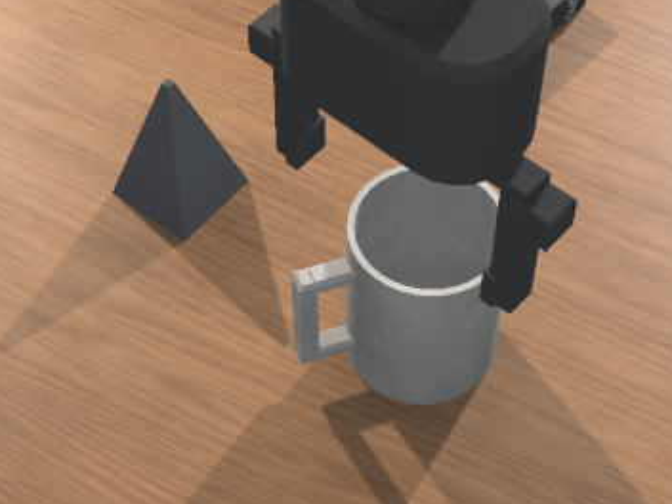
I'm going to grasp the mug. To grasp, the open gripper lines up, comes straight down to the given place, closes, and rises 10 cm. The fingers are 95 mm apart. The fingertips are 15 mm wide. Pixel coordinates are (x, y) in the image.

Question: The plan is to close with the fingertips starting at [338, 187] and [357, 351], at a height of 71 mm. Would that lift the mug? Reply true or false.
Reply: true
